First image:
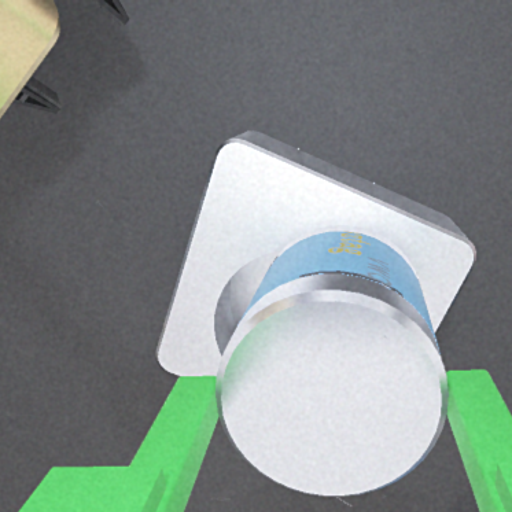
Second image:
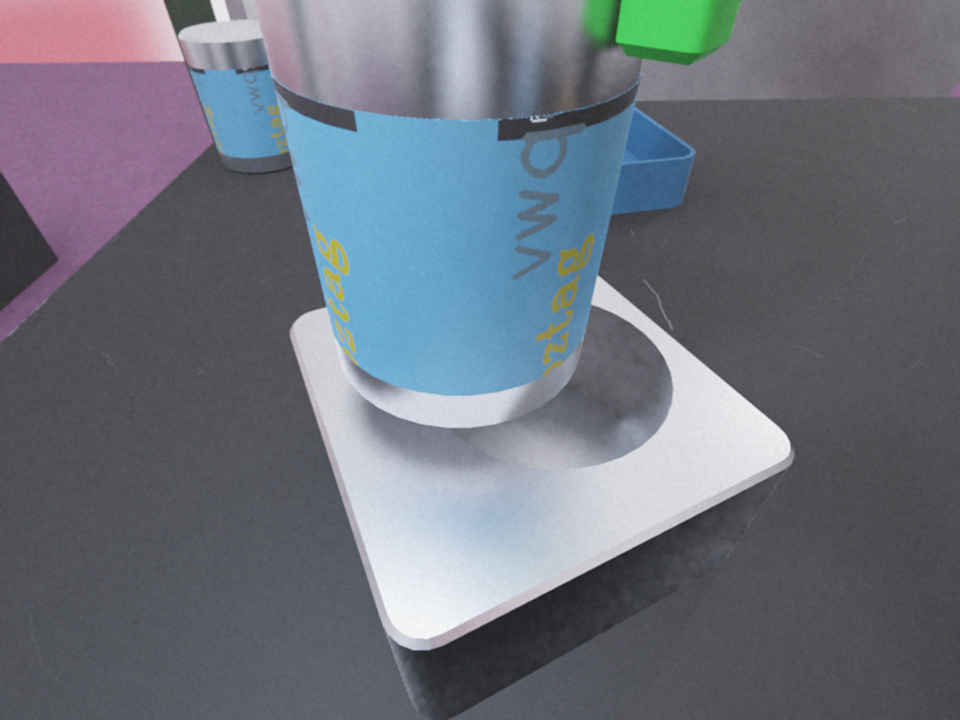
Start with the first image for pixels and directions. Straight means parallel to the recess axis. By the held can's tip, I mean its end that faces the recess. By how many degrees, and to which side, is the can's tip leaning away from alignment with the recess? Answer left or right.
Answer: 2 degrees, right
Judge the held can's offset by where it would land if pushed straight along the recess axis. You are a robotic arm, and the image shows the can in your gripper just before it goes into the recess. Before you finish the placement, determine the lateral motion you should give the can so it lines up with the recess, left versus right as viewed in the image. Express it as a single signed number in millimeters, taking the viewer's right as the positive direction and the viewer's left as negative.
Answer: -17.4 mm
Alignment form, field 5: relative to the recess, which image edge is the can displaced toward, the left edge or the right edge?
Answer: Right edge
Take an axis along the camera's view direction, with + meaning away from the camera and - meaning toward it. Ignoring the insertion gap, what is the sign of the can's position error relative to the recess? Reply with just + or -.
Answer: -
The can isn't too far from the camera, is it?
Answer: No, it isn't.
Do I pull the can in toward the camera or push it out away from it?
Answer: Push it out away from the camera, 14.3 mm.
